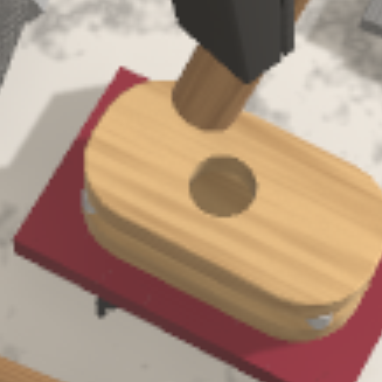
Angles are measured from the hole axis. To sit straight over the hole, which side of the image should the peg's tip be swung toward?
Right

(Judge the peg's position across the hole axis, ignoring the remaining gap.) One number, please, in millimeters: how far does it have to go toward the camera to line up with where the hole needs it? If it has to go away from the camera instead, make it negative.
-8.1 mm

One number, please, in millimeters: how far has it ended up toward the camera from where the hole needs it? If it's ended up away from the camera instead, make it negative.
+8.1 mm

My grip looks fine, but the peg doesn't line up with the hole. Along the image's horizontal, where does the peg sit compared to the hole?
To the left of it.

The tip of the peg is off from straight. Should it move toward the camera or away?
away

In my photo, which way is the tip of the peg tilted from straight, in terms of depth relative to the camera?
Toward the camera
